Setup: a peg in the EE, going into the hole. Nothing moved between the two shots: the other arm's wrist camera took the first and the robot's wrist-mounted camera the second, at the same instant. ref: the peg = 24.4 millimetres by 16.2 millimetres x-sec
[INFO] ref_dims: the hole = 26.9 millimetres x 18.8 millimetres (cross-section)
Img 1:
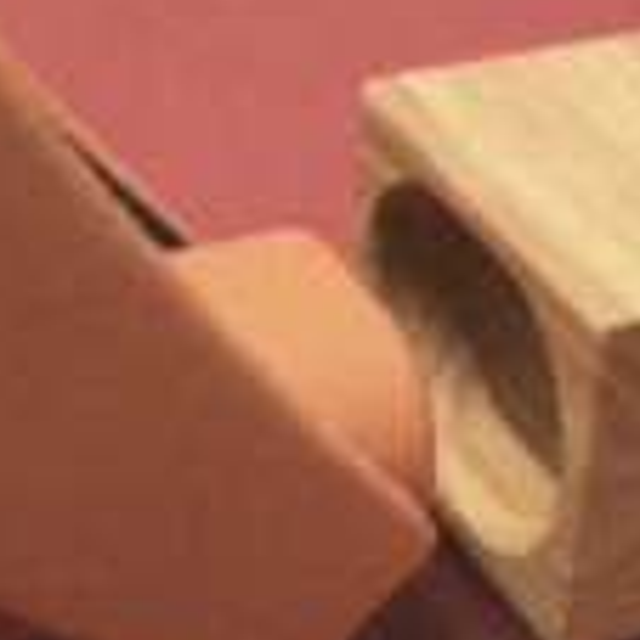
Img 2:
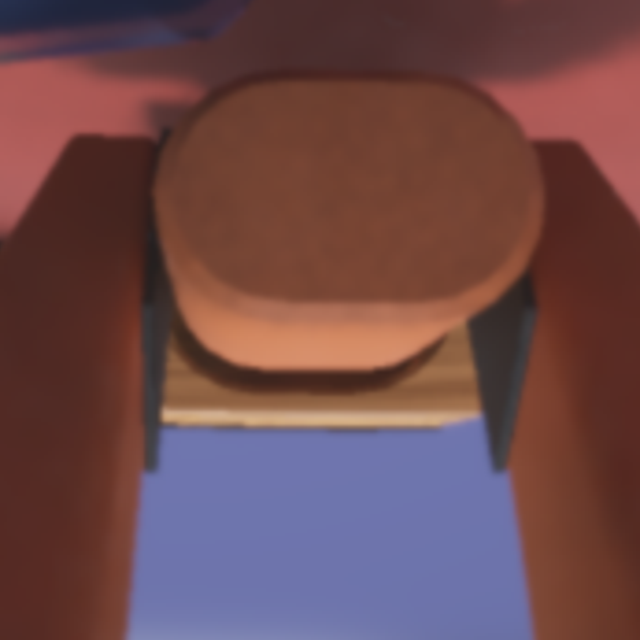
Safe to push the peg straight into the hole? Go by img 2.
Yes. It's lined up and straight, so slide it straight in.
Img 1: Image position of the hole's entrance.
(456, 368)
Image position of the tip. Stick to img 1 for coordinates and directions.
(359, 384)
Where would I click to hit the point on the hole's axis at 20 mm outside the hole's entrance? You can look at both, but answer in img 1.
(175, 429)
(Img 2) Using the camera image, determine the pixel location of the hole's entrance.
(306, 286)
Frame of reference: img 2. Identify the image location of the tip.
(314, 278)
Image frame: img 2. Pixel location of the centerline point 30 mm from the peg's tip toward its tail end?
(343, 213)
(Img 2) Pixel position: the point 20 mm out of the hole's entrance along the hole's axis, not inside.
(320, 253)
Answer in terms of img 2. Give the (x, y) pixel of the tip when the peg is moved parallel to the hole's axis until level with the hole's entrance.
(310, 288)
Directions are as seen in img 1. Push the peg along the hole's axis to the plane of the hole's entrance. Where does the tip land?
(454, 363)
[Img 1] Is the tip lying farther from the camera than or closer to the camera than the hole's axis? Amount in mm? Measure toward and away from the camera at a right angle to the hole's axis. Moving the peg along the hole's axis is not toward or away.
farther, 0.2 mm
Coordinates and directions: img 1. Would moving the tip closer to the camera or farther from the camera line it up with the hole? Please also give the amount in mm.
closer, 0.2 mm
